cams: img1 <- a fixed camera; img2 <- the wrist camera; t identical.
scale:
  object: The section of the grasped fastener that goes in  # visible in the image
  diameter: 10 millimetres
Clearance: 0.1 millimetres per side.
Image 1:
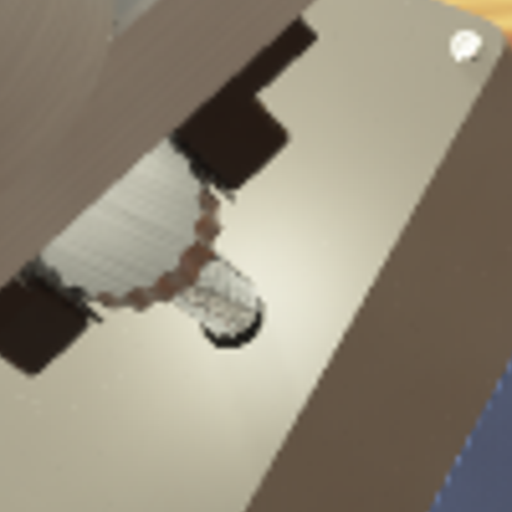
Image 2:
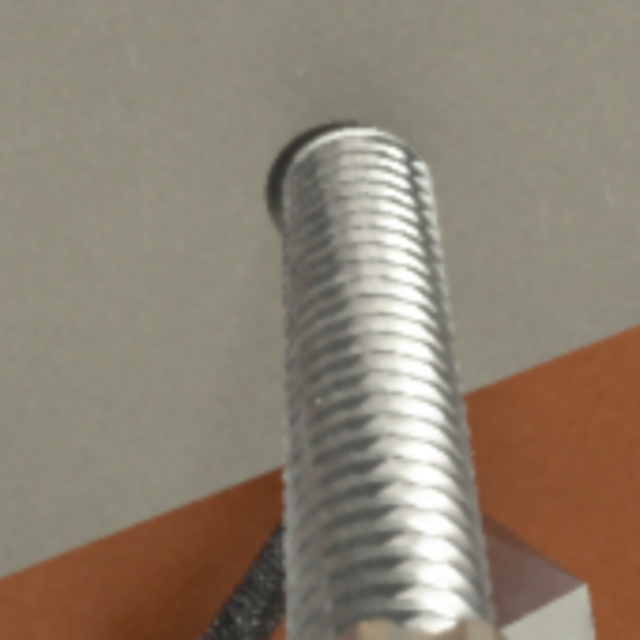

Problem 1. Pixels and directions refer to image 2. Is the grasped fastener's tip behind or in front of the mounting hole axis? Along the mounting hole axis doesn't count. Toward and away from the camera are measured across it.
In front
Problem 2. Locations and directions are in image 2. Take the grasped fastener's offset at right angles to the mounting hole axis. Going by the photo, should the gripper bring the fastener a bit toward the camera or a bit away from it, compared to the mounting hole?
A bit away from the camera, 1.2 mm.
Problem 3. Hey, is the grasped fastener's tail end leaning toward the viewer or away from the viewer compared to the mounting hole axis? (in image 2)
Away
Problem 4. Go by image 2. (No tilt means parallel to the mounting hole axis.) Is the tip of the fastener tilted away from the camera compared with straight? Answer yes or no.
no
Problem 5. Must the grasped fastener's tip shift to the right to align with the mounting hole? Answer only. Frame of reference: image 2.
No
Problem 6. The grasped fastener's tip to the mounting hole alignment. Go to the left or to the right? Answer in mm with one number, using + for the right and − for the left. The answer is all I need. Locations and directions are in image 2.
-0.9
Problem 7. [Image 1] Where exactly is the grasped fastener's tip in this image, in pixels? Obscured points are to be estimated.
(228, 304)
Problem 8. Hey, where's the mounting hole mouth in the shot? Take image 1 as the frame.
(232, 317)
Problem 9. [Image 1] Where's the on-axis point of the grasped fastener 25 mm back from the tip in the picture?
(181, 265)
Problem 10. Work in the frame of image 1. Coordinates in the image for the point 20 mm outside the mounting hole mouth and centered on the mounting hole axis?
(184, 274)
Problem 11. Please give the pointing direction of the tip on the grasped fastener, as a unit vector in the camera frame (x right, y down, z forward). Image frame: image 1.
[0.05, 0.30, 0.95]
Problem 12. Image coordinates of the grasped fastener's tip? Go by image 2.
(357, 187)
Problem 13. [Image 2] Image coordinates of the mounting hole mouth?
(343, 192)
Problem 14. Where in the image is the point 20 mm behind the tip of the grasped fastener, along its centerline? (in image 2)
(372, 394)
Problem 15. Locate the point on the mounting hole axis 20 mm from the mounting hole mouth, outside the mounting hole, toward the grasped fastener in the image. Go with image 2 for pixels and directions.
(354, 356)
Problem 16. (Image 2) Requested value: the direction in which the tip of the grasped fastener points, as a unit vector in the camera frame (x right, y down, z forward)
[-0.04, -0.47, 0.88]
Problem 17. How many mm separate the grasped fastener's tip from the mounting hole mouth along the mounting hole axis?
1.7 mm
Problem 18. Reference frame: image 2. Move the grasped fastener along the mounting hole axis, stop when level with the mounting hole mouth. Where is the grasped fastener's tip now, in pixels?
(356, 175)
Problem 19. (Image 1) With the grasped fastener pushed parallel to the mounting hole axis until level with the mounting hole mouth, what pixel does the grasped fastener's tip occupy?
(232, 308)
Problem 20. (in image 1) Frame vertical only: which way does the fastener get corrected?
Toward the bottom
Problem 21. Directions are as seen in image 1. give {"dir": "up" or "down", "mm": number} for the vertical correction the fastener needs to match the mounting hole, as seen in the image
{"dir": "down", "mm": 1.5}
